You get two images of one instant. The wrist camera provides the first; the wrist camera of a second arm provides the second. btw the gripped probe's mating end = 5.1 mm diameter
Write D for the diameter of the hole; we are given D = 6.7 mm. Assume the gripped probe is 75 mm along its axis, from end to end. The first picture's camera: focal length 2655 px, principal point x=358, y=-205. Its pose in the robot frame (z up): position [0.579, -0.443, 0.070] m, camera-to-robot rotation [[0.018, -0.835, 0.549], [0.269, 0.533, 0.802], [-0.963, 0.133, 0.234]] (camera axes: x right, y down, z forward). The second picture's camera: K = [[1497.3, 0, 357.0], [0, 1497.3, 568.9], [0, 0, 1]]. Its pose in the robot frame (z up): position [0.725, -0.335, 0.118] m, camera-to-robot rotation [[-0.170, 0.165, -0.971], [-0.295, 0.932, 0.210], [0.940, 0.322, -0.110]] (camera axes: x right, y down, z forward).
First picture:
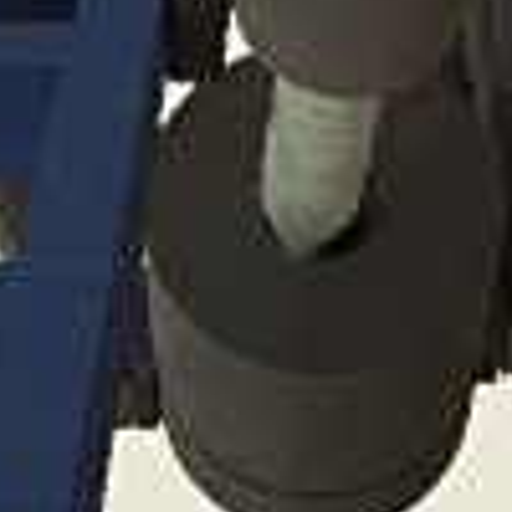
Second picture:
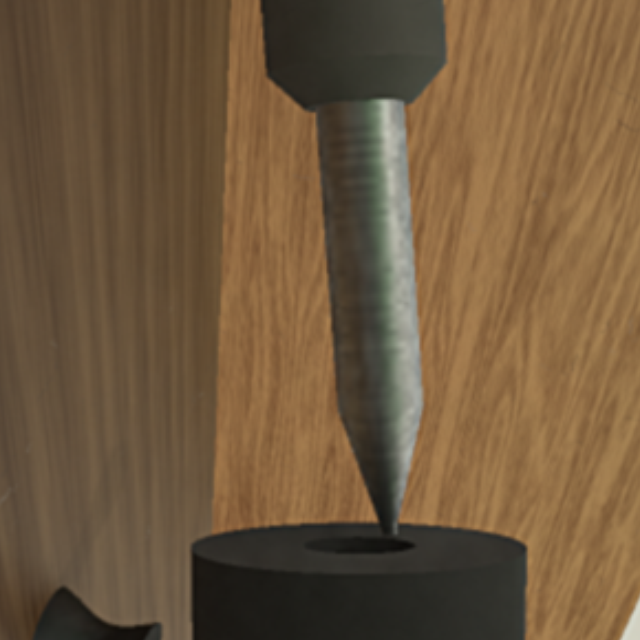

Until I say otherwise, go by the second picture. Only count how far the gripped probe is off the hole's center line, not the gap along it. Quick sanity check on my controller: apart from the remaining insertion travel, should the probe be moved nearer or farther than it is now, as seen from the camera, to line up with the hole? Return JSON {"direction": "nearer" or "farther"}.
{"direction": "nearer"}

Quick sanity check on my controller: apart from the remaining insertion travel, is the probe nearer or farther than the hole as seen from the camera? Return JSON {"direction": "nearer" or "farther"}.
{"direction": "farther"}

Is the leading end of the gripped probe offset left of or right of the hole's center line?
right

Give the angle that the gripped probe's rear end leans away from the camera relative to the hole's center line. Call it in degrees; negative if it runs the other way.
-1

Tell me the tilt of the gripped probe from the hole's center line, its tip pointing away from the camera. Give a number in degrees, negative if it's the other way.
1

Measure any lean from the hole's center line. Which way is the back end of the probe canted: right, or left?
It's canted left.

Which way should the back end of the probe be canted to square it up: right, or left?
It should be canted right.
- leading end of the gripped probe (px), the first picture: x=297, y=256
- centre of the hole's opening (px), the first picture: x=323, y=200
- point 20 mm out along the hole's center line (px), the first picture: x=330, y=23
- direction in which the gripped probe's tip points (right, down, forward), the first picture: [-0.10, 0.57, 0.81]
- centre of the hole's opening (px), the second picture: x=358, y=545
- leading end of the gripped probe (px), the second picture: x=389, y=534
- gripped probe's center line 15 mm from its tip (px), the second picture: x=371, y=283
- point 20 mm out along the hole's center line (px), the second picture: x=360, y=194
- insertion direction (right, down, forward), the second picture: [0.00, 0.99, 0.17]
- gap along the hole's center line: 0.2 mm
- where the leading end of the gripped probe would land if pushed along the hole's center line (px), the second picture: x=389, y=537
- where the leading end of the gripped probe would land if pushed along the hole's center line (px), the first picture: x=297, y=258

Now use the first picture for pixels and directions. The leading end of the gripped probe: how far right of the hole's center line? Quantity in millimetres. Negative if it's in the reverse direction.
-1.3
